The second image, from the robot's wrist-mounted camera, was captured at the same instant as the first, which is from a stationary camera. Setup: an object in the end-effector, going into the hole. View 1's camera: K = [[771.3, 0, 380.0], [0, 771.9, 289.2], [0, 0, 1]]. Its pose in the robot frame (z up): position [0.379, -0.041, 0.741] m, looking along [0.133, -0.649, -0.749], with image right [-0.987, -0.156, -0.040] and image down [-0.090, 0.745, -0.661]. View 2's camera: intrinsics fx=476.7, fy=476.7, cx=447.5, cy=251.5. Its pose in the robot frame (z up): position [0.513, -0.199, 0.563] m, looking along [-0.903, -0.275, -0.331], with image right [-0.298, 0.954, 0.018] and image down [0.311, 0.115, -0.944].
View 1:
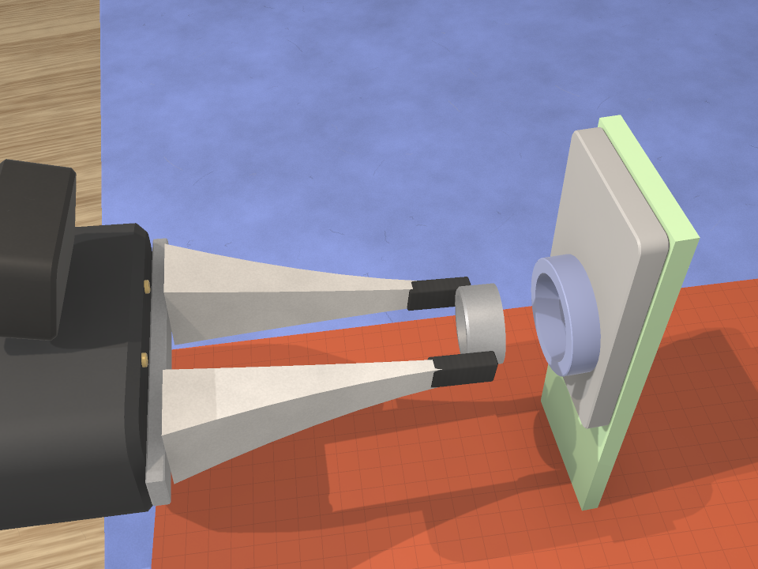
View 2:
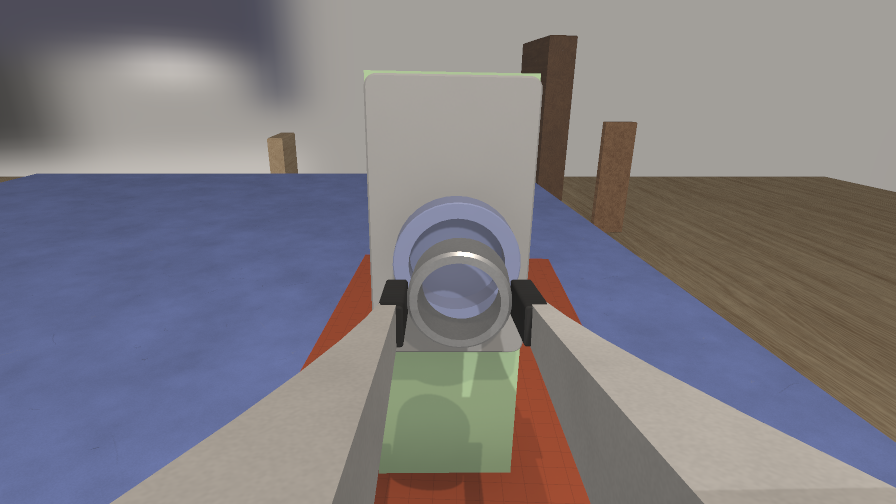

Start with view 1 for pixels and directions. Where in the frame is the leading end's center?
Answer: [497, 323]
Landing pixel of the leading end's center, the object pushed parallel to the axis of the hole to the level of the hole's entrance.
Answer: [550, 314]
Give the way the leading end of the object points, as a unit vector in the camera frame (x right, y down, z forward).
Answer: [1.00, -0.09, 0.03]
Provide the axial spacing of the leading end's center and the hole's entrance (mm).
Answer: 22.0 mm
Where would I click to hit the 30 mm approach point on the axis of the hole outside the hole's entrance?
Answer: [477, 329]
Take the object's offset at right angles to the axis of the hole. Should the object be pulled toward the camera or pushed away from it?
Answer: pushed
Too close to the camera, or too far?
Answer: Too close.
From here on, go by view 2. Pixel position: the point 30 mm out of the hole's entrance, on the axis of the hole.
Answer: [461, 299]
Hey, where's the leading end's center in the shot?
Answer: [460, 284]
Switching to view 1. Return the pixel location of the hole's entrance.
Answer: [549, 317]
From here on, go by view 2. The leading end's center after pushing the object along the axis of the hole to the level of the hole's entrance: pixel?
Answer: [457, 260]
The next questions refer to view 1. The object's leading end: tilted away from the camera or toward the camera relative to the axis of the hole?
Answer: toward
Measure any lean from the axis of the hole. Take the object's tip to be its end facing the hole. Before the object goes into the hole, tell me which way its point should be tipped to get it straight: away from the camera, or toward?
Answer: Away
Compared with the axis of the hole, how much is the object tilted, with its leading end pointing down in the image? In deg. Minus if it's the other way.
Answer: 3.9
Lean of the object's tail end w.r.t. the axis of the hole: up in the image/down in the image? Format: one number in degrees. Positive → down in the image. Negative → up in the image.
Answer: -3.9
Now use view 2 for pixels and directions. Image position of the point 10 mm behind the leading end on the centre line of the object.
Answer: [459, 296]
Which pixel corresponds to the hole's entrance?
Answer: [457, 265]
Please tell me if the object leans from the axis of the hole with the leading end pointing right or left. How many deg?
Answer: right, 4.7 degrees
